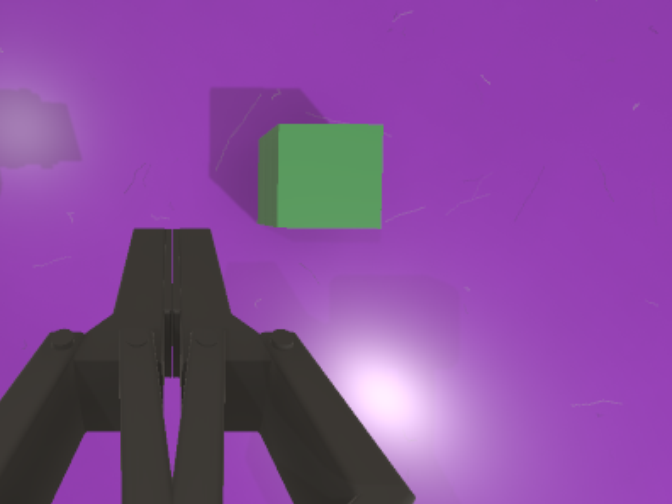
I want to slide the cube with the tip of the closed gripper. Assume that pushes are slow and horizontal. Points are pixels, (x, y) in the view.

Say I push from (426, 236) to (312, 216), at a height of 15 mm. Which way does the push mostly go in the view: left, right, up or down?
left

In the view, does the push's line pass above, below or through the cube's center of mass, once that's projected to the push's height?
Below it

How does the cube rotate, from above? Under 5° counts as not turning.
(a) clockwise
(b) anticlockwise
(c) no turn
a
